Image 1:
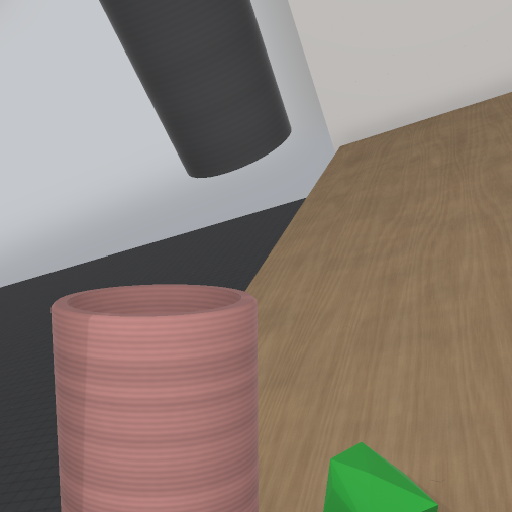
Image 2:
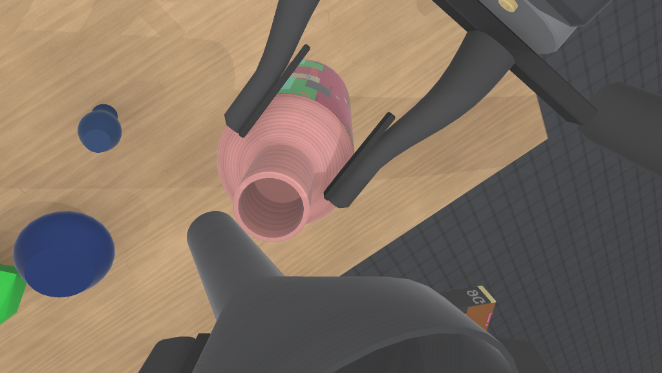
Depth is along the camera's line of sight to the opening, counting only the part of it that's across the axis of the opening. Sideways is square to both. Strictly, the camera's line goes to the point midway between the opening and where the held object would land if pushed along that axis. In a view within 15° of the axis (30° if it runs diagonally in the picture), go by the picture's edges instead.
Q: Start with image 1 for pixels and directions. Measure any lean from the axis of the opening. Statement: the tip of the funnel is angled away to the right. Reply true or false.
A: true
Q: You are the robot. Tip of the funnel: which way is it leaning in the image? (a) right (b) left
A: a
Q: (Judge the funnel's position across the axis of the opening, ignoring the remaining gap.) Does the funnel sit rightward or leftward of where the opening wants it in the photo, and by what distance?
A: Rightward, 8.9 mm
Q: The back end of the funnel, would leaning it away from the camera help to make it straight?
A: Yes
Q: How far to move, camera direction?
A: 7.5 mm toward the camera.
